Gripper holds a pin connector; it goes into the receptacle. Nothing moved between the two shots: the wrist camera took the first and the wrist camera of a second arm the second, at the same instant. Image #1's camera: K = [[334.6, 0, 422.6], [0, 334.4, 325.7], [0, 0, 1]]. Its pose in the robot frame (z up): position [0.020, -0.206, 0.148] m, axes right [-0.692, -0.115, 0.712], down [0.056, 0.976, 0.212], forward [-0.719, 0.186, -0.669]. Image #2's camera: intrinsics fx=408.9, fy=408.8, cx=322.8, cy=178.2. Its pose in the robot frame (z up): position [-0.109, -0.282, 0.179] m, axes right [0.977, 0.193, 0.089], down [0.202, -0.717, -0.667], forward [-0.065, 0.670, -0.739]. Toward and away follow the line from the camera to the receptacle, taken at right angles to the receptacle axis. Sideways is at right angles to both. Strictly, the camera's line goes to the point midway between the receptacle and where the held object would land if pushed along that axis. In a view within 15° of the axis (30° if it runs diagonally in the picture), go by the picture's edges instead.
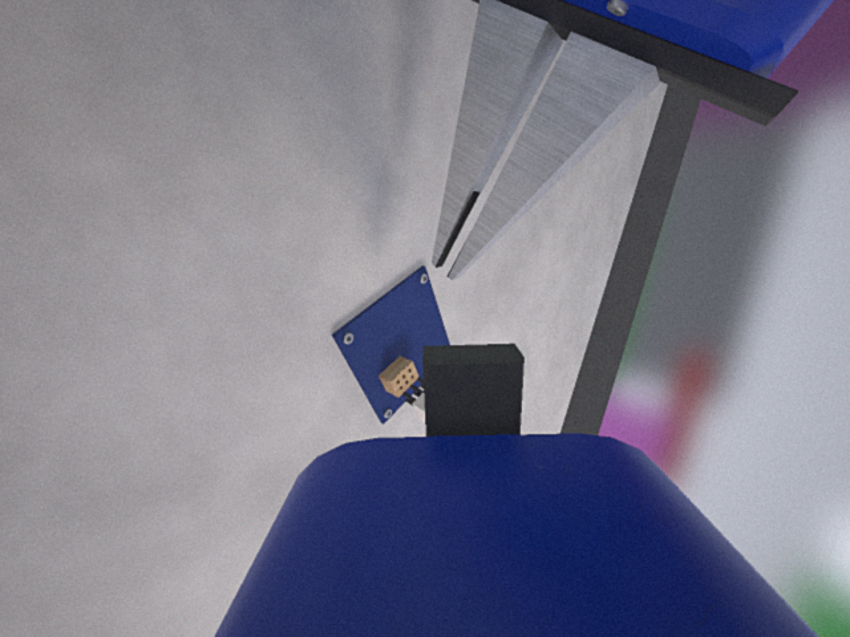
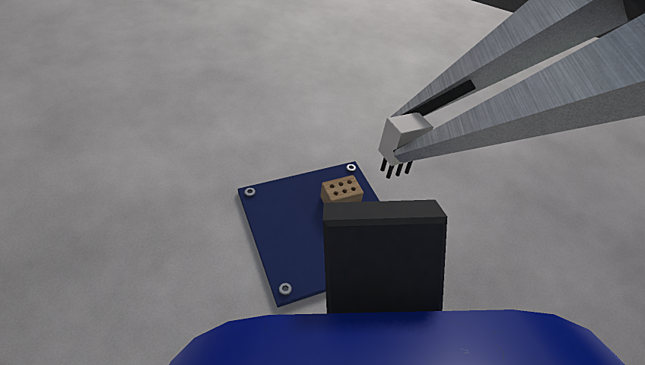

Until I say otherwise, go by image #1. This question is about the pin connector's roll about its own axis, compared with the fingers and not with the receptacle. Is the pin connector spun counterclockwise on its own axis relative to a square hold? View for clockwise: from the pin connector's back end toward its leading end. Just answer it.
Yes

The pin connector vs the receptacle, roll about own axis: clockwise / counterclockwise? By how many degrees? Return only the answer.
Counterclockwise, 3°

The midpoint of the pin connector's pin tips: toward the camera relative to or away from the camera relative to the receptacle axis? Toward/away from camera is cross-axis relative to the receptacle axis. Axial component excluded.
Toward

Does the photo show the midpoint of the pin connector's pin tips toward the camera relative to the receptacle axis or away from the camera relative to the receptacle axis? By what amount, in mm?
Toward, 23.5 mm

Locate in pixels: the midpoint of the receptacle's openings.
[405, 379]

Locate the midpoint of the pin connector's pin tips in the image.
[412, 389]

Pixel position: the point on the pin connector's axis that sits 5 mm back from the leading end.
[420, 393]

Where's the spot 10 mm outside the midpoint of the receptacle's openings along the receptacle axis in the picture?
[417, 385]

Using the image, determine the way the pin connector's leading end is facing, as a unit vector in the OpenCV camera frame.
[-0.69, -0.29, 0.66]

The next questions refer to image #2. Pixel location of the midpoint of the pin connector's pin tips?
[394, 171]

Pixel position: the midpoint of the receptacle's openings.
[342, 187]

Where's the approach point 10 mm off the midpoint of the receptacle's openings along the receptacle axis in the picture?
[345, 174]

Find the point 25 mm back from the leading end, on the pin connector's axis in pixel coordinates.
[408, 127]

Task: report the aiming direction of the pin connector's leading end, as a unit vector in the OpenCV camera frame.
[-0.11, 0.72, 0.69]

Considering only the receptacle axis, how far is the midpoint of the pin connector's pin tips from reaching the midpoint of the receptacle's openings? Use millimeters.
27.7 mm

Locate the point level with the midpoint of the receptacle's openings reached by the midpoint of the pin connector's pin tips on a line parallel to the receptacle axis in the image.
[382, 208]

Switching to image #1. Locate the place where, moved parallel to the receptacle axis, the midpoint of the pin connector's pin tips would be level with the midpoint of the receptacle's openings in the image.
[377, 371]
